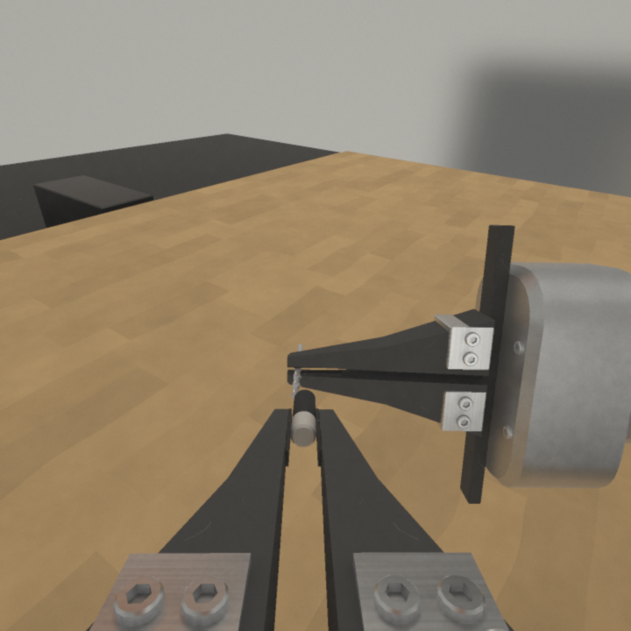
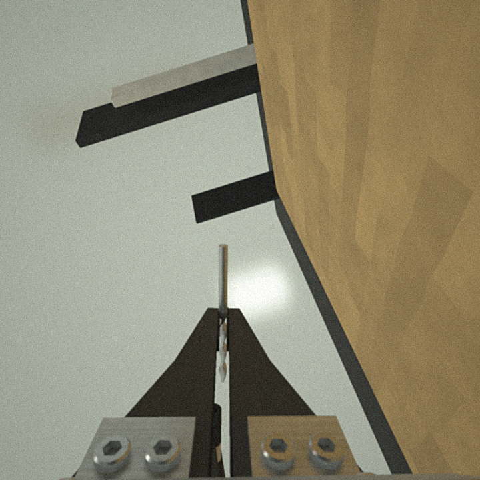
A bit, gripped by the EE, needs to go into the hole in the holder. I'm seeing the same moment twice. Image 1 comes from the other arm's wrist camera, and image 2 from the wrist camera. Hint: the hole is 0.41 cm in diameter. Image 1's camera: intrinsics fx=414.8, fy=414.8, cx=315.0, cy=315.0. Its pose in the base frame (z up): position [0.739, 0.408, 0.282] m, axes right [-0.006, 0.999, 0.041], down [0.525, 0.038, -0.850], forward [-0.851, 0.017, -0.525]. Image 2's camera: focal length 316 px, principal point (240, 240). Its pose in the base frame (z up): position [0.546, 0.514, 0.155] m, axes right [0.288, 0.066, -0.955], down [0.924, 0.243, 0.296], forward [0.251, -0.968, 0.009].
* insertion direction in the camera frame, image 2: [-0.03, 0.97, 0.24]

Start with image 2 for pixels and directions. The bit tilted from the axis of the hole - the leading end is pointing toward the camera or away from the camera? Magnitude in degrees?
0°
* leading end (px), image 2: (222, 380)
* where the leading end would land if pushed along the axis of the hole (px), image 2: (222, 403)
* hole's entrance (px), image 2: (212, 409)
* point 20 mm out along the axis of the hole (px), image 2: (212, 365)
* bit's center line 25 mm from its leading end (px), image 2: (222, 323)

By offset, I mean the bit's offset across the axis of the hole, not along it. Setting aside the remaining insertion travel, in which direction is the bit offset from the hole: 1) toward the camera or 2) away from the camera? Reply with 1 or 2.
2

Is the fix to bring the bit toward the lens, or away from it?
Toward the lens, 3.2 mm.
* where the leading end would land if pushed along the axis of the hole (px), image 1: (294, 409)
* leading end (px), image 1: (295, 396)
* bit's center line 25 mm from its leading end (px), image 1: (298, 370)
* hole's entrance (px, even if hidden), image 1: (304, 399)
